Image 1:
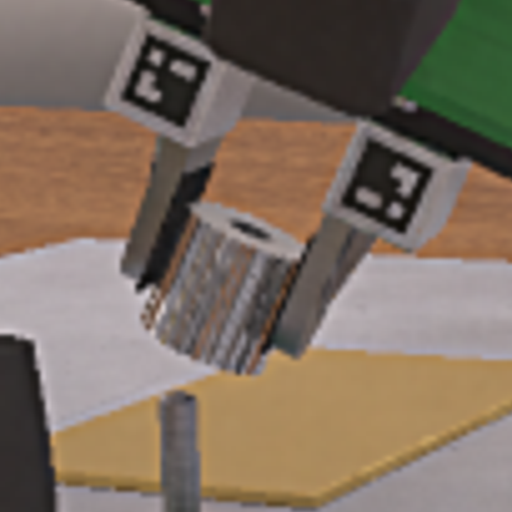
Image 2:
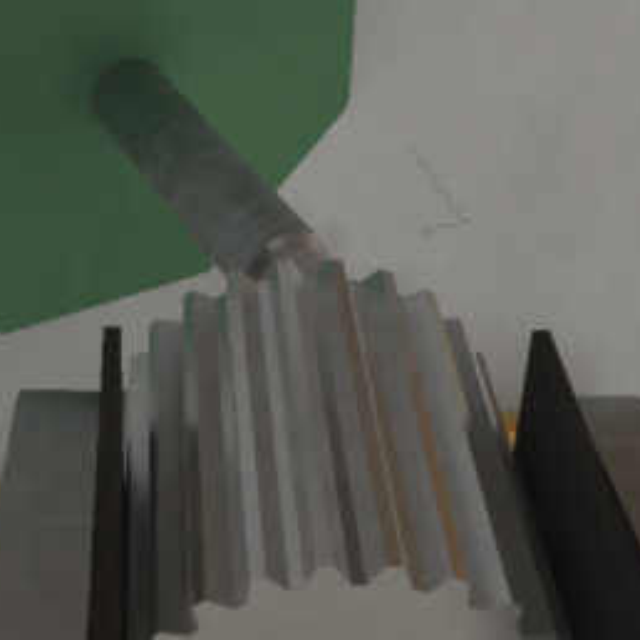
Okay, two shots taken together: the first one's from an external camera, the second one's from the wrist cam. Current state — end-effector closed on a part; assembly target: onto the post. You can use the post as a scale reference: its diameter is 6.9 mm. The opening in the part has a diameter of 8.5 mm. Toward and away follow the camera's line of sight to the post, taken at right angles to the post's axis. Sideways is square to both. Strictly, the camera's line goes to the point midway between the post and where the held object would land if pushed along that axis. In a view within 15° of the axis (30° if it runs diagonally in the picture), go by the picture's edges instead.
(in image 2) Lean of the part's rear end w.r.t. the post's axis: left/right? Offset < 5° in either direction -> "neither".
Left
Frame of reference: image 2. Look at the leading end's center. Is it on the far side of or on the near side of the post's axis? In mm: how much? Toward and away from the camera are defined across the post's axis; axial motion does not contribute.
Far side, 0.2 mm
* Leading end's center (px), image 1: (201, 344)
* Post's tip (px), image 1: (177, 394)
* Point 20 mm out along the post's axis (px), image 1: (173, 280)
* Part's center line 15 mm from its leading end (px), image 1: (234, 267)
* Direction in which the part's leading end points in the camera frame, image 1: [-0.38, 0.88, 0.27]
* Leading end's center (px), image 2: (304, 404)
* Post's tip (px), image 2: (291, 279)
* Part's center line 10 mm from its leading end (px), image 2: (321, 530)
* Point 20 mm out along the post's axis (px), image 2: (470, 483)
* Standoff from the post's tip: 8.3 mm
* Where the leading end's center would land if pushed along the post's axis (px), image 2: (241, 324)
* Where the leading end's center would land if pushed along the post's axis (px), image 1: (202, 391)
